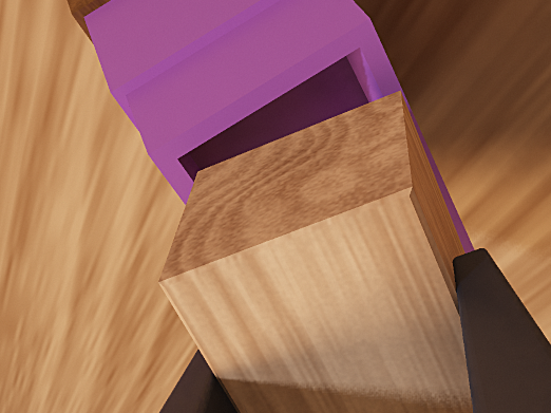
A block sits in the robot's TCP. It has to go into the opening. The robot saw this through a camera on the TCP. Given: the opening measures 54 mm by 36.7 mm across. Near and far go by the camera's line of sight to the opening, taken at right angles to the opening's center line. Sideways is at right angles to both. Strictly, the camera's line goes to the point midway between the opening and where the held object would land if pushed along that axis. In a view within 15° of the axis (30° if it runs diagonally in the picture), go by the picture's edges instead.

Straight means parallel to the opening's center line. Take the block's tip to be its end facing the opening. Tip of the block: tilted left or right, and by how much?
Right by 14°
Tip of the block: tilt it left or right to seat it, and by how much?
Left by 14°
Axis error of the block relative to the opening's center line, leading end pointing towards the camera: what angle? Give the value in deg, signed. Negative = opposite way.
-16
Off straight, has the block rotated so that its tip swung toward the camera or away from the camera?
Away from the camera
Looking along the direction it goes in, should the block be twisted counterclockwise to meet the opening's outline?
Yes.
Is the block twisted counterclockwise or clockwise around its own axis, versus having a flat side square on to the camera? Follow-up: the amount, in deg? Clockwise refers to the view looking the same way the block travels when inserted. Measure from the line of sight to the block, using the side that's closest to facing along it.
Counterclockwise, 22°
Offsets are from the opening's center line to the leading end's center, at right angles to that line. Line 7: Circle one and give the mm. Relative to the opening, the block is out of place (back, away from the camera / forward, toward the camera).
Forward, toward the camera, 1.0 mm
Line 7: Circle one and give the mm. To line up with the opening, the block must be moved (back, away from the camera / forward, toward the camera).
Back, away from the camera, 1.0 mm
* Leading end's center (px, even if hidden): (359, 263)
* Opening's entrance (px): (332, 212)
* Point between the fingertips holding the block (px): (356, 337)
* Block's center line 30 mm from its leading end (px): (360, 360)
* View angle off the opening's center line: 37°
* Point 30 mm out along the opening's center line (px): (389, 304)
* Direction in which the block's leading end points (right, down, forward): [0.00, -0.54, 0.84]
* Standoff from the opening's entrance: 18.2 mm
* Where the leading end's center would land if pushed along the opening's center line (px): (327, 210)
